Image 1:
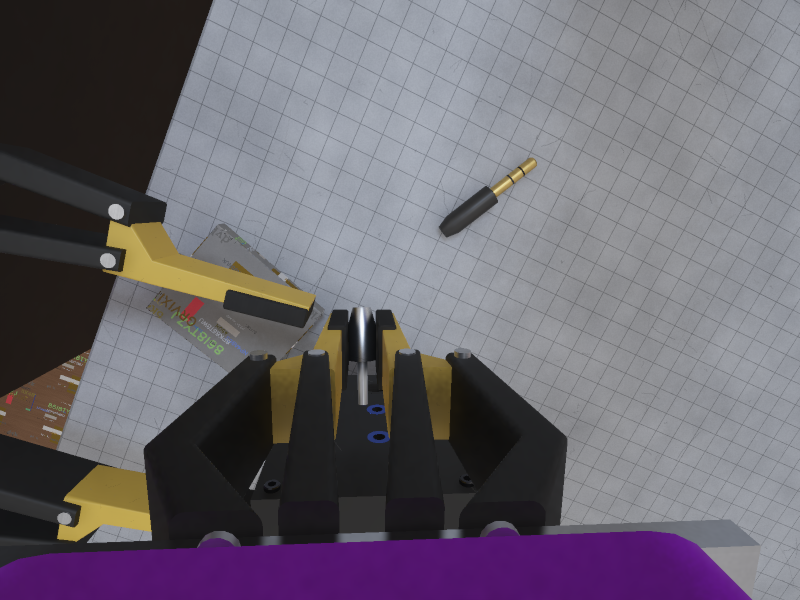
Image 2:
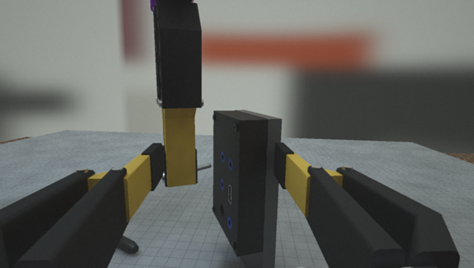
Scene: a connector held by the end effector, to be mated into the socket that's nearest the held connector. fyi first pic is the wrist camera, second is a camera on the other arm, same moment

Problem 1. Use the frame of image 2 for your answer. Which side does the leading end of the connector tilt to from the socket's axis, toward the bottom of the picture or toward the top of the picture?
up
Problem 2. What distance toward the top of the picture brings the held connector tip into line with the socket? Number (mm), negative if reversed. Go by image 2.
5.5
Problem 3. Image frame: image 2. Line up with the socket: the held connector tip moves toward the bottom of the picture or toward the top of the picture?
up
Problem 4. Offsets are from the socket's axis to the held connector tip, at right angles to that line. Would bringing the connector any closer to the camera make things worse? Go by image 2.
Yes
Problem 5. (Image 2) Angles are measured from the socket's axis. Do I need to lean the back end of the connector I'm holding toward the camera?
Yes.
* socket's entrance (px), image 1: (379, 436)
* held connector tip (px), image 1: (363, 405)
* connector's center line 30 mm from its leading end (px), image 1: (361, 329)
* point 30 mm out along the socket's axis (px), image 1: (379, 364)
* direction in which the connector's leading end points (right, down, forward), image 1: [0.01, 1.00, 0.01]
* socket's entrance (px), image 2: (222, 157)
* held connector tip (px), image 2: (210, 164)
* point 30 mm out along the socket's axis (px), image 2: (186, 159)
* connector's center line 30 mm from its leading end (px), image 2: (173, 175)
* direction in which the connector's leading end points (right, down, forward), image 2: [0.93, -0.23, 0.29]
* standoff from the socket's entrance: 11.6 mm
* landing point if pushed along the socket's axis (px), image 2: (224, 163)
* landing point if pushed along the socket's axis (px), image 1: (363, 432)
